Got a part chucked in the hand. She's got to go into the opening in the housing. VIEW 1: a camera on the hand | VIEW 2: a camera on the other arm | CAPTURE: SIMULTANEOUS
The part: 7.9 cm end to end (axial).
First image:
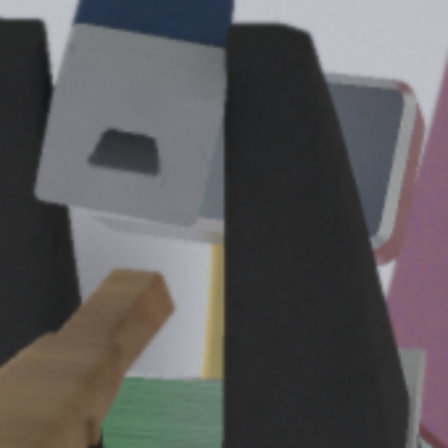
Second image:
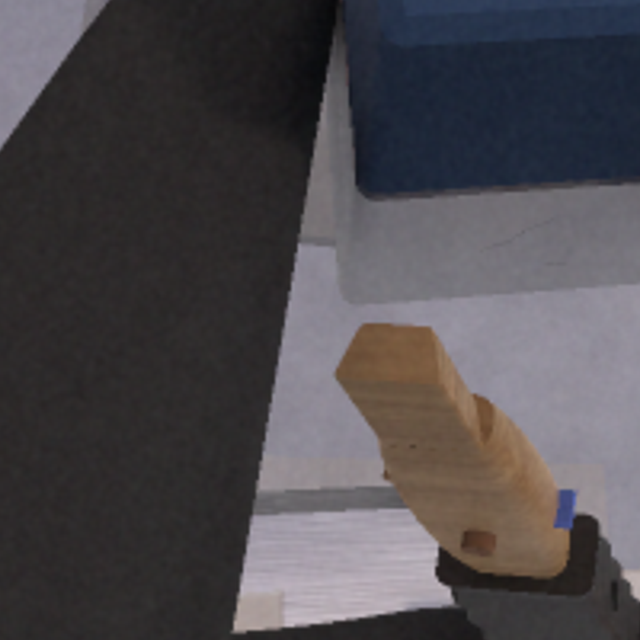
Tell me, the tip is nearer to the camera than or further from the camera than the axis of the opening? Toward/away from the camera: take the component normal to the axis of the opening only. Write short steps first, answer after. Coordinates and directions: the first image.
Tip at (138, 288), opening at (127, 152)
Gap along the axis ≈ 22.4 mm
Pushed straight in, it lands at (158, 165)
Its miss has a component of 8.5 px further from the camera
Scale that way ≈ 11.5 px/mm
Offset = 8.5 / 11.5 = 0.7 mm
Answer: further

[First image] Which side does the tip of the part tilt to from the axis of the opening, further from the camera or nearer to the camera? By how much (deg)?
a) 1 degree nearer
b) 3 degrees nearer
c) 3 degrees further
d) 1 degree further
b

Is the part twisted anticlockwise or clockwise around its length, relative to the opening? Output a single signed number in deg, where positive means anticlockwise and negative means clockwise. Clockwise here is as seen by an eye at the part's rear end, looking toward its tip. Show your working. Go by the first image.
Across its tip, its midline runs from (102, 285) to (175, 292)
Matched to the opening, that would run from (102, 276) to (174, 300)
So it's rolled about 14° anticlockwise
Answer: 14

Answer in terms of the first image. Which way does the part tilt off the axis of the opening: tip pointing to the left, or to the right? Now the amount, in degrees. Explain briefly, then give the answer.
Tip at (138, 288)
20 mm back along its center line: (32, 417)
If it were straight, that would be at (116, 425)
The difference has a component of 84.8 px to the left
At about 15.13 px/mm, that's 84.8 / 15.13 = 5.6 mm
Its rear end leans asin(5.6 / 20) = 16° that way, so its tip points to the right
Answer: right, 16 degrees
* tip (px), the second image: (391, 352)
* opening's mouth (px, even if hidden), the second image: (488, 173)
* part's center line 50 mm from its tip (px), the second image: (549, 599)
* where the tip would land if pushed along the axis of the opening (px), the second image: (428, 191)
